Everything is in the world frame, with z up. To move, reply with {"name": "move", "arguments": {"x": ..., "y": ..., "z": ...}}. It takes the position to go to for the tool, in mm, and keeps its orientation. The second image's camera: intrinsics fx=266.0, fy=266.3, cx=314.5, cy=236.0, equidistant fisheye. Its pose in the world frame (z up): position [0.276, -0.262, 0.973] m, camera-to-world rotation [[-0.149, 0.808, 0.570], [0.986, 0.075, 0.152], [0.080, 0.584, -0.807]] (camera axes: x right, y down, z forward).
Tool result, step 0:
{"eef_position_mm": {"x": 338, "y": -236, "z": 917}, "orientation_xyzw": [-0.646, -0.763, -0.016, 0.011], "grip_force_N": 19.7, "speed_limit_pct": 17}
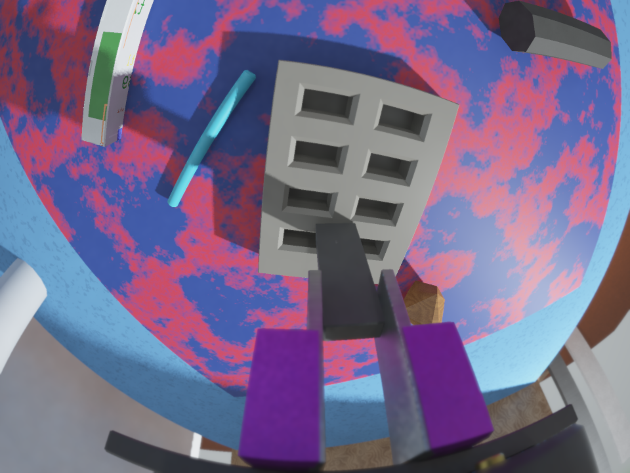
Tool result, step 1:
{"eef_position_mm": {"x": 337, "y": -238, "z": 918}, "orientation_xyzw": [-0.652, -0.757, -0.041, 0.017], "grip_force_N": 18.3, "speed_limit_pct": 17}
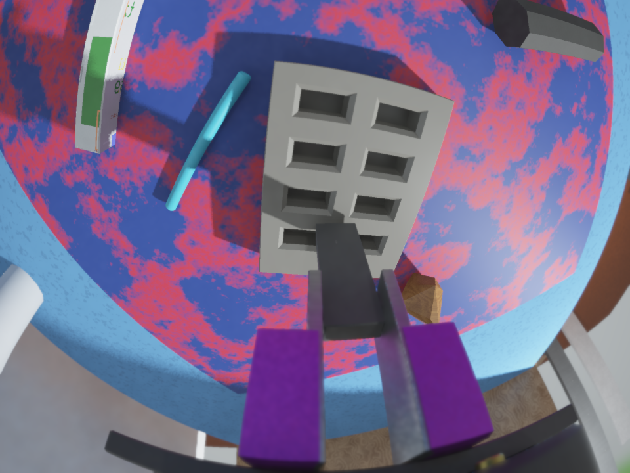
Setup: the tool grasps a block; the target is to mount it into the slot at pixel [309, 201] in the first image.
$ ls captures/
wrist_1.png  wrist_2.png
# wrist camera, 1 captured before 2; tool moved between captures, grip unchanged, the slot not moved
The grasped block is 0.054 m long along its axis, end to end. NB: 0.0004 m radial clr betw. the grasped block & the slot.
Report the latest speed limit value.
17%
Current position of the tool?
{"x": 337, "y": -238, "z": 918}
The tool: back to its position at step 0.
{"name": "move", "arguments": {"x": 338, "y": -236, "z": 917}}
